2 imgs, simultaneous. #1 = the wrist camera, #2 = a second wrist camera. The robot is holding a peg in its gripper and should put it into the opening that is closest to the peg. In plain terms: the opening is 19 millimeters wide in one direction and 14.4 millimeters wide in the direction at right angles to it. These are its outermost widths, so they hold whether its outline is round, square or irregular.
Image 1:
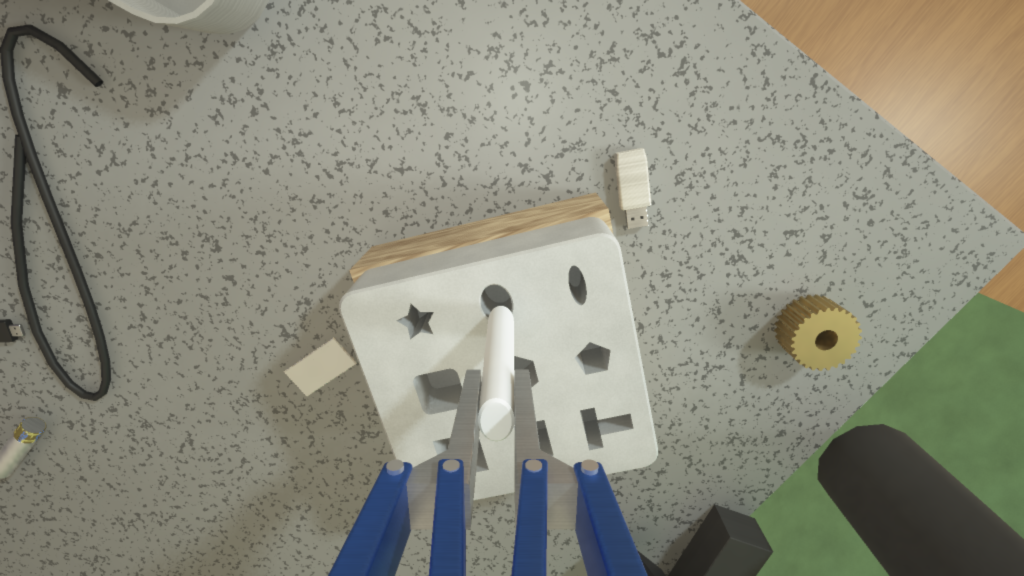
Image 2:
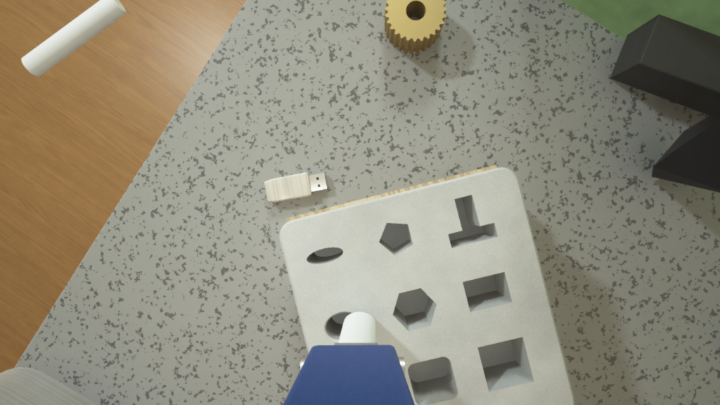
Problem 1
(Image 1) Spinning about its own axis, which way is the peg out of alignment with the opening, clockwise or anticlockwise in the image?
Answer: It's out clockwise.
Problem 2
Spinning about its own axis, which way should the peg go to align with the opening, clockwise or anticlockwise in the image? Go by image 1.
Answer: It should go anticlockwise.
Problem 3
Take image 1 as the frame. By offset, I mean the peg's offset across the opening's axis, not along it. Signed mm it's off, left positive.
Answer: -3.0 mm
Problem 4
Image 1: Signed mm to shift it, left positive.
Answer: 3.0 mm
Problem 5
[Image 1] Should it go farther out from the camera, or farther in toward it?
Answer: Farther in toward the camera, 8.5 mm.
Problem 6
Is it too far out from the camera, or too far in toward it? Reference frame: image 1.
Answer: Too far out from the camera, 8.5 mm.
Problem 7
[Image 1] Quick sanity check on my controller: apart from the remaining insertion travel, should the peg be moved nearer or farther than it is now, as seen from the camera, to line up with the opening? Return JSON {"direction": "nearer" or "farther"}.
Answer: {"direction": "nearer"}
